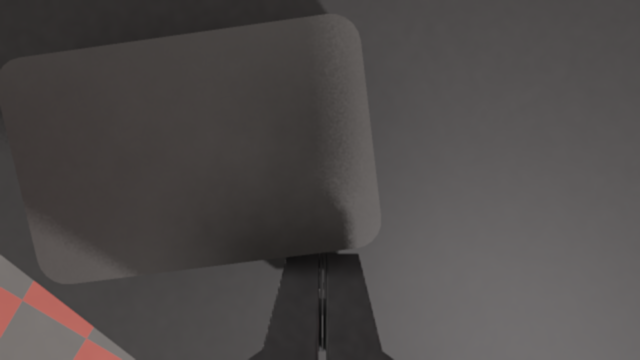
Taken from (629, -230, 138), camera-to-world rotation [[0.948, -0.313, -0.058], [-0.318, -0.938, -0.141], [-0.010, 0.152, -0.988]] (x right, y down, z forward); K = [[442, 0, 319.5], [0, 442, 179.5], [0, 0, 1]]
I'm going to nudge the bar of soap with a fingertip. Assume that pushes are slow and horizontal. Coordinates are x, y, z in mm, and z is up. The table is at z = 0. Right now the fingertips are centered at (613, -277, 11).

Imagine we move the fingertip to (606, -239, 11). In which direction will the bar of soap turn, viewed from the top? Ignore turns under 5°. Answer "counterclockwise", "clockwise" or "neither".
counterclockwise
